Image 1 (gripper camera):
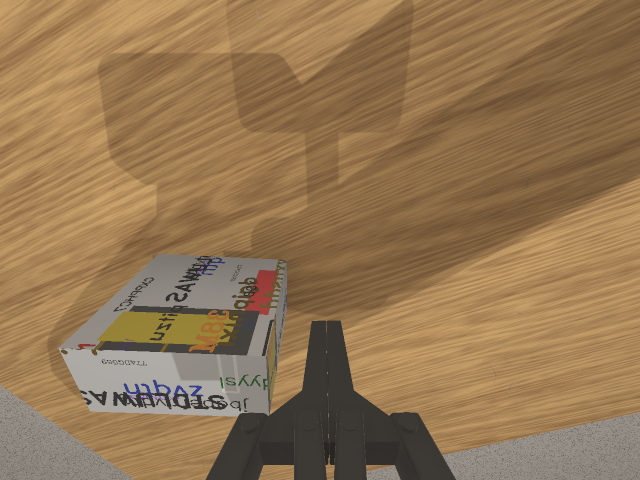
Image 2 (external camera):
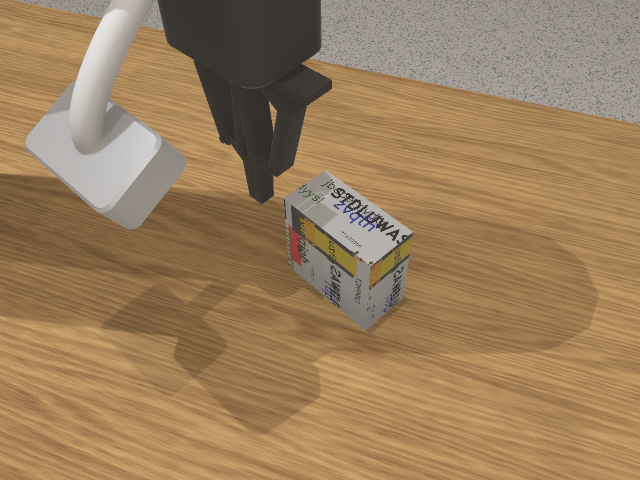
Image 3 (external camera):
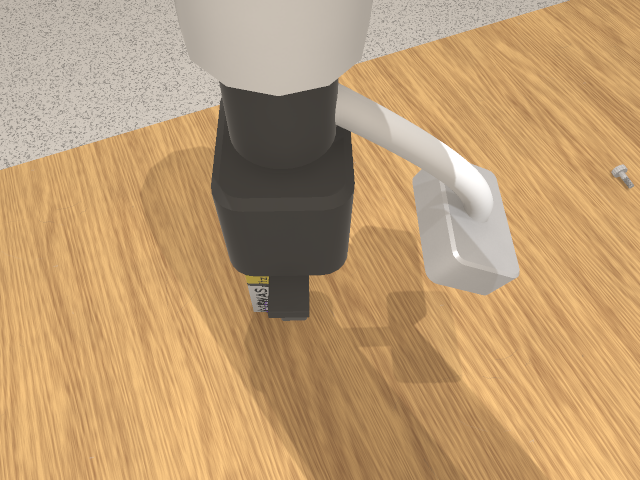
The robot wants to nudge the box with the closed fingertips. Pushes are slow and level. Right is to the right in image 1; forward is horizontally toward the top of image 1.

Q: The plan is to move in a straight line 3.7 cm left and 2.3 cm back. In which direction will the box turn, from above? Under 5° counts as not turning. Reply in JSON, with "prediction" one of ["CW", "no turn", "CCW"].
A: {"prediction": "CW"}

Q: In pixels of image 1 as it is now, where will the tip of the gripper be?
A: [239, 370]

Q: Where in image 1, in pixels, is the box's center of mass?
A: [205, 322]
